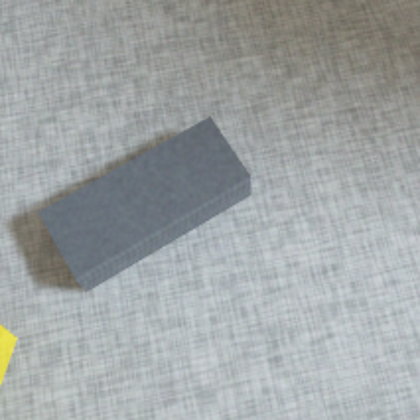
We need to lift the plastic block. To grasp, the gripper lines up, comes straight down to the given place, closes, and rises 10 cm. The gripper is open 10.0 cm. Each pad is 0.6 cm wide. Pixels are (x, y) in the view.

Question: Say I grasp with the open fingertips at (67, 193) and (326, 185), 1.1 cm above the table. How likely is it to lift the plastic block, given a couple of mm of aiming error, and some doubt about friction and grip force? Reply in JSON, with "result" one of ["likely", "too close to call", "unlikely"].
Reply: {"result": "too close to call"}
